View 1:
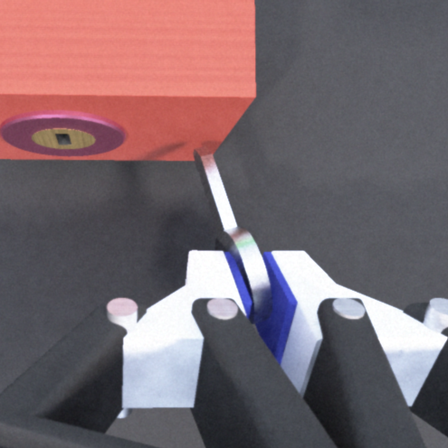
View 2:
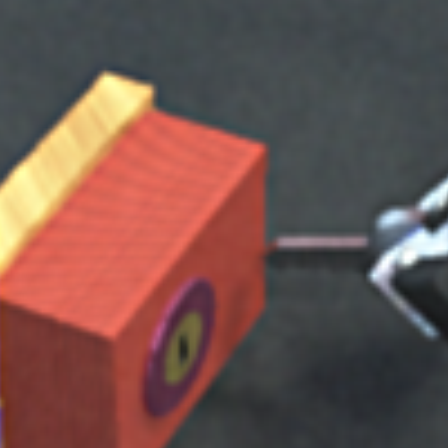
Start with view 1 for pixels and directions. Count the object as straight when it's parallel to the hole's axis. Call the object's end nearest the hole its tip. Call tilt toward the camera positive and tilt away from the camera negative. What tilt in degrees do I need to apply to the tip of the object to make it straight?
+9°
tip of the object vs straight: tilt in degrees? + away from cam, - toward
+9°
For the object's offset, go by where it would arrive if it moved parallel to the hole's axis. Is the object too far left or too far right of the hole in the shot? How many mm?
Right, 27.9 mm
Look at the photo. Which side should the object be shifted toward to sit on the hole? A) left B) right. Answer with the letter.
A
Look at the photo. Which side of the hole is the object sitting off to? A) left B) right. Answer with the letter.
B
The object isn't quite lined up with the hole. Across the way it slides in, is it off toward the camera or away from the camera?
away
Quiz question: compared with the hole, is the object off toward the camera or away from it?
Away from it
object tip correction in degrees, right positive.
16
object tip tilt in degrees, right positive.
-16
